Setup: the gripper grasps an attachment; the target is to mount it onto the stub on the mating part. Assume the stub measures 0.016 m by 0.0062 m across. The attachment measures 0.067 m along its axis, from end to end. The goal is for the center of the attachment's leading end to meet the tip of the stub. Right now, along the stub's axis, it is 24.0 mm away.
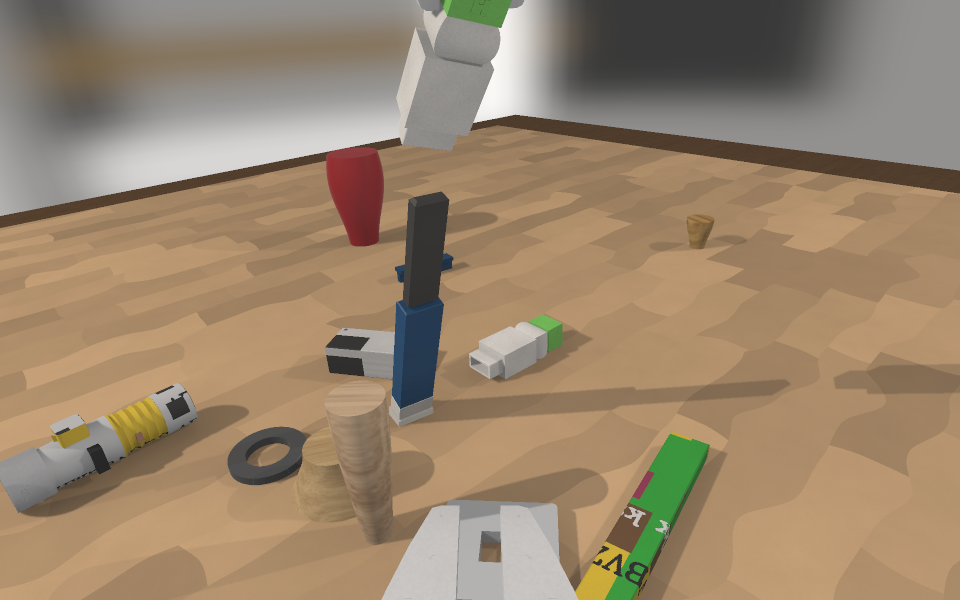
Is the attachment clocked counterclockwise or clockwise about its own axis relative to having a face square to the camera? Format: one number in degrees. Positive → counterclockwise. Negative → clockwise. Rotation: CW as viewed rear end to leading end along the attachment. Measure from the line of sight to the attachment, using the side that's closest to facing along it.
23

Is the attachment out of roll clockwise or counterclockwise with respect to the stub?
Clockwise

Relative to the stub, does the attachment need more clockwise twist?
No.

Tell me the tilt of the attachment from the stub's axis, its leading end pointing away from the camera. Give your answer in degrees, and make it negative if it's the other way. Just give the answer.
8

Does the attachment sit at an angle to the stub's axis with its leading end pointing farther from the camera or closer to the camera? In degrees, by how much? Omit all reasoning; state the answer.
Farther, 8 degrees

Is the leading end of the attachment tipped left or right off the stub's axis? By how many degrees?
Left, 12 degrees

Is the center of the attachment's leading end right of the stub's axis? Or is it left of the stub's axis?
Left

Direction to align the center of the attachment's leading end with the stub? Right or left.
Right

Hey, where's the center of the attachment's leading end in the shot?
(424, 139)

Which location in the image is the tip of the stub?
(429, 196)

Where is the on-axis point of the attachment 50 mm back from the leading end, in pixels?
(465, 16)

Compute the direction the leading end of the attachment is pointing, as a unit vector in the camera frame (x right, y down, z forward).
[-0.34, 0.60, 0.72]

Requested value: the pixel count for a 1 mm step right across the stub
2.4

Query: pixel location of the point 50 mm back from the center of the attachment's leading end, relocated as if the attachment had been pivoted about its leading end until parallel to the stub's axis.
(434, 0)

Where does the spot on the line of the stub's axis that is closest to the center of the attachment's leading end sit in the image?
(433, 143)

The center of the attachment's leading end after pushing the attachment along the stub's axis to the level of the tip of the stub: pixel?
(420, 192)
